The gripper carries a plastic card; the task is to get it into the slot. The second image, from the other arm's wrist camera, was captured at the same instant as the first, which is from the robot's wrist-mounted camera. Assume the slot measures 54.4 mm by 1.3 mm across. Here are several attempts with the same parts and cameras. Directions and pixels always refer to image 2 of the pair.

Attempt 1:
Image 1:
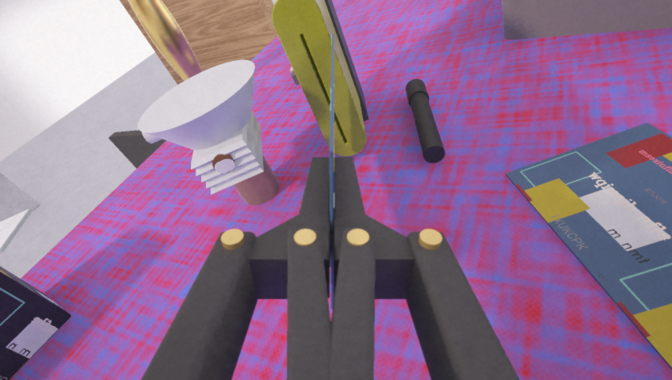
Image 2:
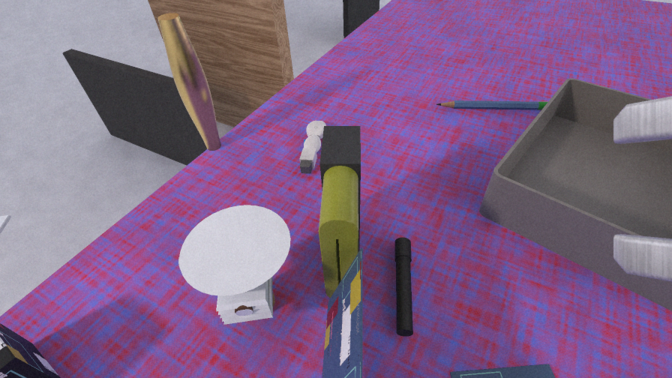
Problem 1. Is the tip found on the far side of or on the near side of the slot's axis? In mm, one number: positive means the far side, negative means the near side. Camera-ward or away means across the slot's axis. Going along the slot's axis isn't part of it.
+0.8

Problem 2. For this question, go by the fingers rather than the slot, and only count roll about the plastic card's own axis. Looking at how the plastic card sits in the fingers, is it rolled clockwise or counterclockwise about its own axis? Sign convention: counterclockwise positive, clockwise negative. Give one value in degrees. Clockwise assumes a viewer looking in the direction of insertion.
0

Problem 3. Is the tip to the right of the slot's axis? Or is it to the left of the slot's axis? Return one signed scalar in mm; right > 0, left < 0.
+2.8

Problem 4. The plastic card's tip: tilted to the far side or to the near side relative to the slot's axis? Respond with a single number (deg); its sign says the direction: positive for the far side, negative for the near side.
+3
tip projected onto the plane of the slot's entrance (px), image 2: [344, 270]

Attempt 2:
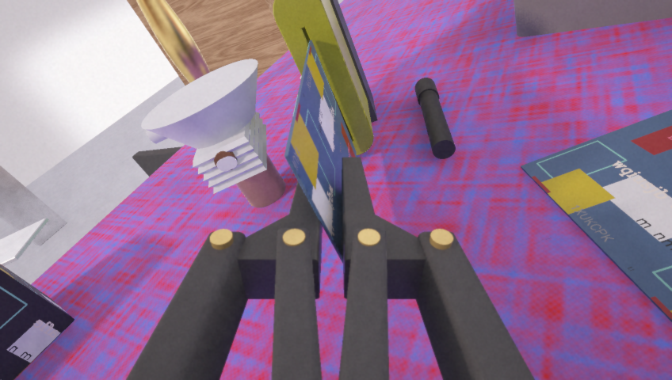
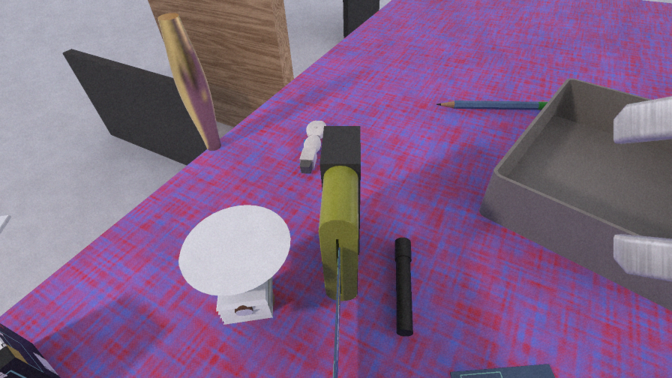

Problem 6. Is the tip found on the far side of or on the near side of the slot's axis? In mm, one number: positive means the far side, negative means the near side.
+4.5

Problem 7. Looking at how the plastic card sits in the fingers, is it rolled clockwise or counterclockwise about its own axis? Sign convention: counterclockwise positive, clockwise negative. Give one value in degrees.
+21

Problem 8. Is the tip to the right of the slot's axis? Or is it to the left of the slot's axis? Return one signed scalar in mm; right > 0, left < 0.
+0.5

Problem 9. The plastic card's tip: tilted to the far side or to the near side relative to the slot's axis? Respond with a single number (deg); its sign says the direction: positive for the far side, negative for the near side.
+1
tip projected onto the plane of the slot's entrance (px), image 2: [339, 274]

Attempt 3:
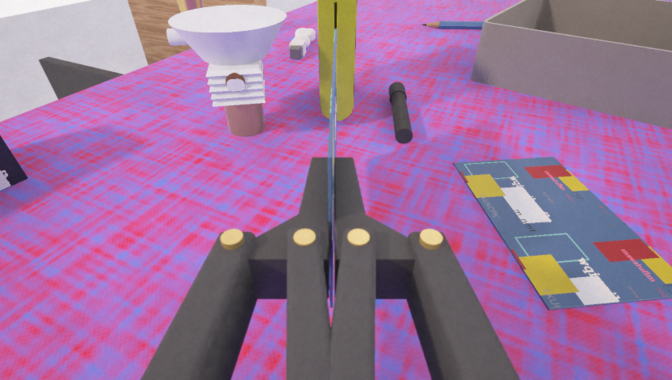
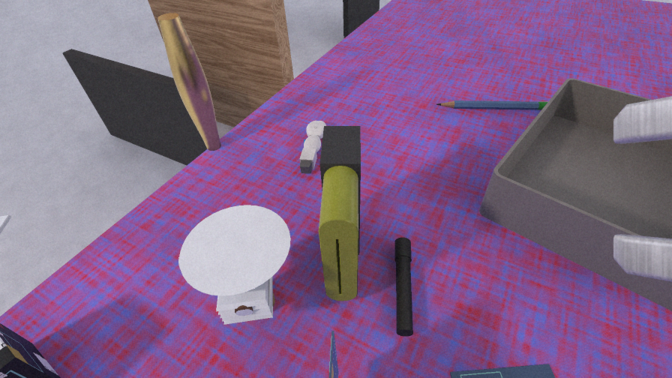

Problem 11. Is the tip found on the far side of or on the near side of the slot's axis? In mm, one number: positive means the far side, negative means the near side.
+0.1

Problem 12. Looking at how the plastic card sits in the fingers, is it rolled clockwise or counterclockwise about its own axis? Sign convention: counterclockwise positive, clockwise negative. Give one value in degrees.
0

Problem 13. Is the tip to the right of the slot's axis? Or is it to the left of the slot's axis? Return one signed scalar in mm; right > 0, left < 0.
0.0

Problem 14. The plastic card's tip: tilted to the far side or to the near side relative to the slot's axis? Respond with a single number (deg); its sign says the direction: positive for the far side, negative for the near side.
-2
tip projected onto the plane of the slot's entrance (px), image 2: [338, 269]

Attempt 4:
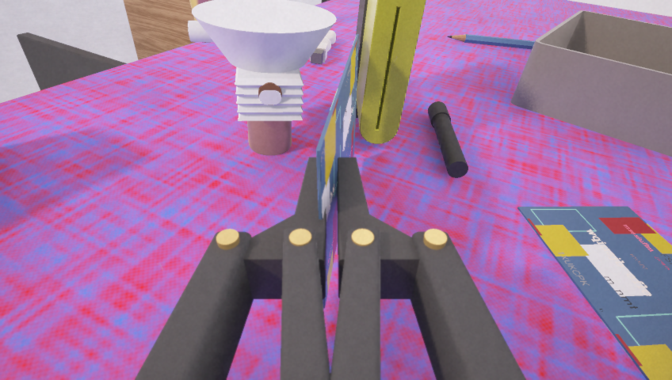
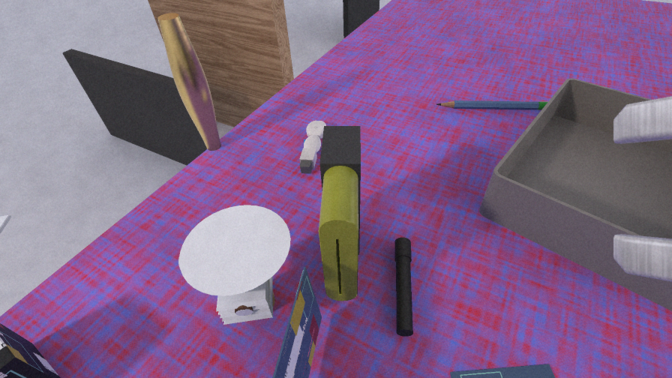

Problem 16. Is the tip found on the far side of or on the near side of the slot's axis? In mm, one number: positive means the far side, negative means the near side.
+9.3

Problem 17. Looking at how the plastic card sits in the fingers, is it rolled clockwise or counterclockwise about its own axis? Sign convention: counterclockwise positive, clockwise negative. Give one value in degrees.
0

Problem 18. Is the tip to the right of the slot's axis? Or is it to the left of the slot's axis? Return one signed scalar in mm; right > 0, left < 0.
-12.7

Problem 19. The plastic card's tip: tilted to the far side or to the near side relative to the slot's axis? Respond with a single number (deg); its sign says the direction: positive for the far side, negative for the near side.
-1
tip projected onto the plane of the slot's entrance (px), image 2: [315, 277]

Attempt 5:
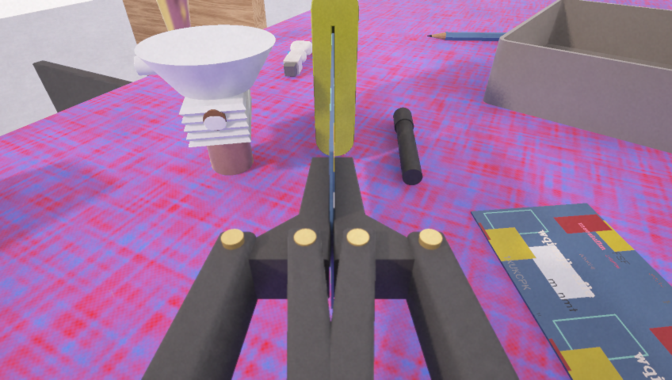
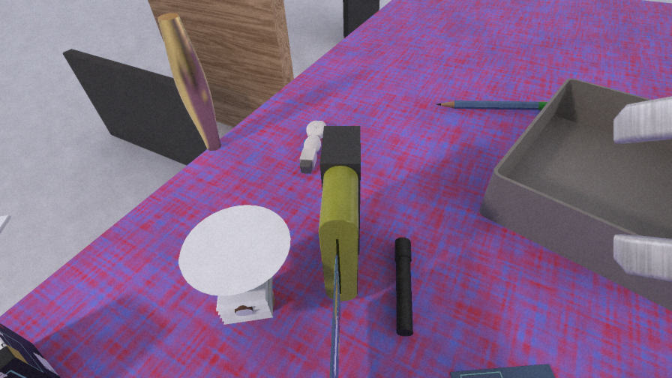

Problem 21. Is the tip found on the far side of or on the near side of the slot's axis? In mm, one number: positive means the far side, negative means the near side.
0.0

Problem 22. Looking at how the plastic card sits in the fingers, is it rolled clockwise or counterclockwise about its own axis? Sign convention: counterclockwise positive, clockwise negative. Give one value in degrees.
0

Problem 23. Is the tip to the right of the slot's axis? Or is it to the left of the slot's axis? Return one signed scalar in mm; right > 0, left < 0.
0.0

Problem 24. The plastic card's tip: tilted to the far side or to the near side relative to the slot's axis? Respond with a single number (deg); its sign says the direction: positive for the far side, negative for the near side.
0
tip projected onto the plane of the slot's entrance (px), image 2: [338, 269]

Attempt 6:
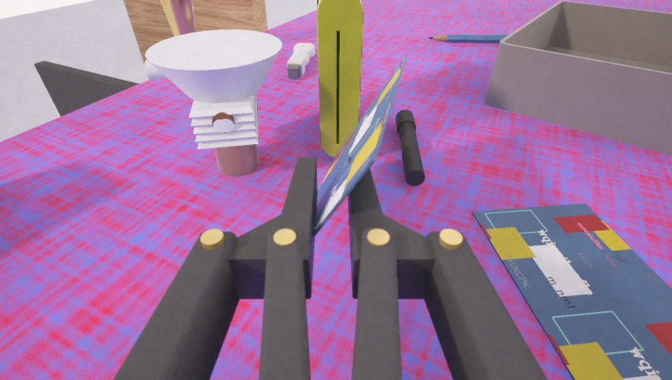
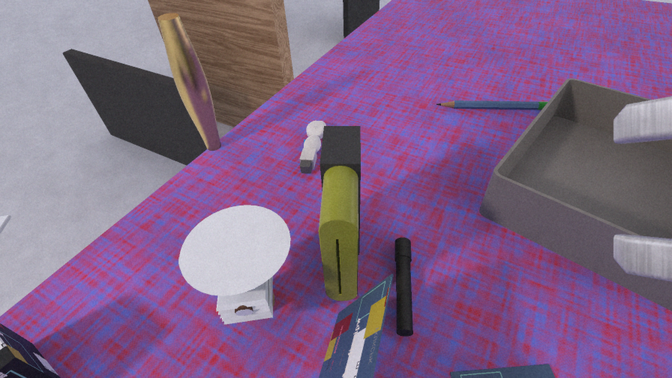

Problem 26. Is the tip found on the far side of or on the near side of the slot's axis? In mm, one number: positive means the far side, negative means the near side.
+1.3

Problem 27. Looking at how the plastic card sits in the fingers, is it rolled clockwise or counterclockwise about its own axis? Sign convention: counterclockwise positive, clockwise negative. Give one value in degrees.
-30

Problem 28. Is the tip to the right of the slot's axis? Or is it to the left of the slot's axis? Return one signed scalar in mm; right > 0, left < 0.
+13.2

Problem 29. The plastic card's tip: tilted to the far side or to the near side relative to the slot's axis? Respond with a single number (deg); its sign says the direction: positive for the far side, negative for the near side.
+4
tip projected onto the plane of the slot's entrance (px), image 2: [363, 271]
